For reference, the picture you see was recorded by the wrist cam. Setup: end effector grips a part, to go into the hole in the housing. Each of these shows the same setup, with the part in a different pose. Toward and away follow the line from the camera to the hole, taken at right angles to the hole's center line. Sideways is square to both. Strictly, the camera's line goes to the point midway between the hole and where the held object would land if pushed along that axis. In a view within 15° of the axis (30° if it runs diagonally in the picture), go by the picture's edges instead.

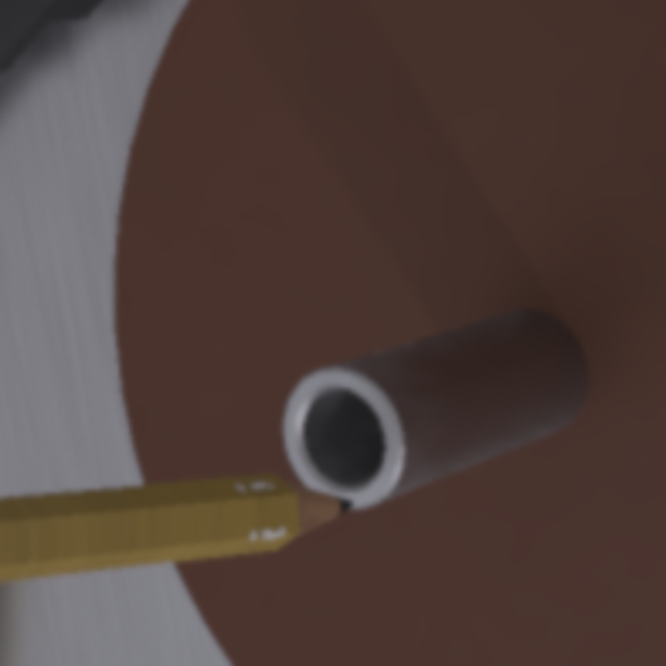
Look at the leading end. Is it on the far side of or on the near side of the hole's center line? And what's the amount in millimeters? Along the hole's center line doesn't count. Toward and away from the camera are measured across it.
4 mm to the near side
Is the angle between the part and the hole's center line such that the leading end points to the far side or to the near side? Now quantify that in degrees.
6° to the near side
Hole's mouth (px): (339, 439)
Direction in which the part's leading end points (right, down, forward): [0.85, -0.06, 0.53]
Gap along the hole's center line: 8 mm

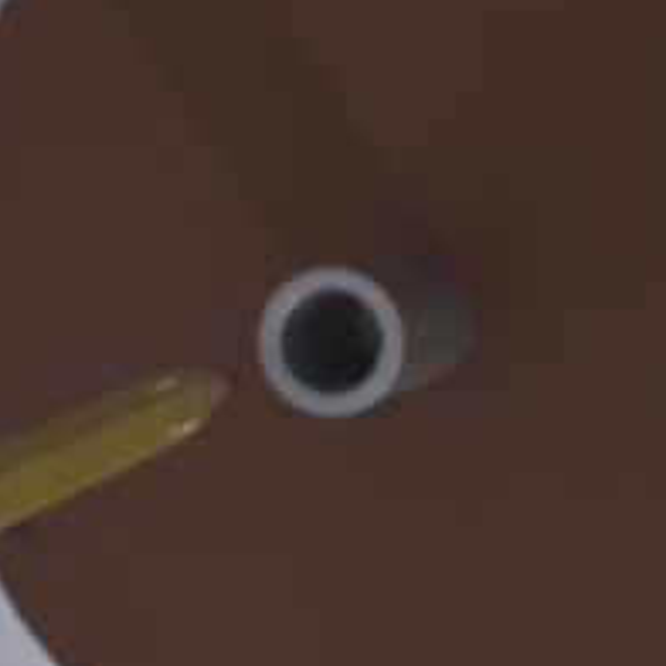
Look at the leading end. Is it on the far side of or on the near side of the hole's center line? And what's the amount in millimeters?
12 mm to the far side
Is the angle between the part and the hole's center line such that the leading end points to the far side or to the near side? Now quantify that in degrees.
18° to the near side
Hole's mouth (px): (328, 342)
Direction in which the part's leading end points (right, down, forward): [0.66, -0.30, 0.69]
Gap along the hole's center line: 0 mm

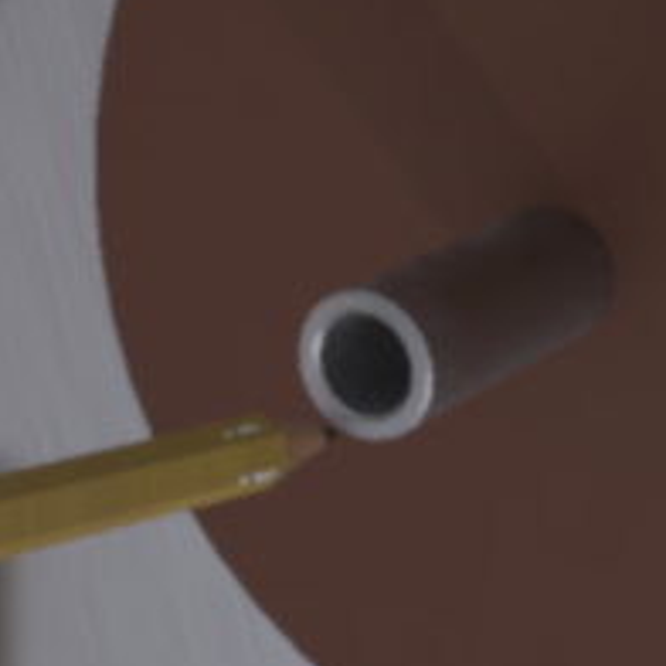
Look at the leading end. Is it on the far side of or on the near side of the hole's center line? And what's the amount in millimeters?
7 mm to the far side
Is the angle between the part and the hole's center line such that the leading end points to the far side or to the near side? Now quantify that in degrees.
6° to the near side
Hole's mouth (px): (361, 367)
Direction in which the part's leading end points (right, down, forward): [0.82, -0.19, 0.54]
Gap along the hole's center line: 0 mm

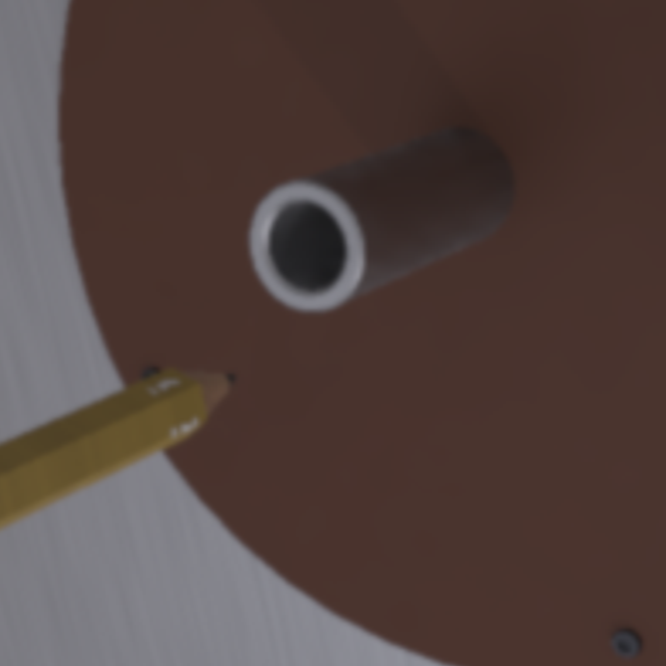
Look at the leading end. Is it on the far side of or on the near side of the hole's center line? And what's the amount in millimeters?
2 mm to the near side
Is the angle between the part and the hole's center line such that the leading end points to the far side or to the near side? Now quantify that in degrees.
1° to the far side
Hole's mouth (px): (303, 248)
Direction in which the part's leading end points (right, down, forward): [0.66, -0.30, 0.69]
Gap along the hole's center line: 25 mm
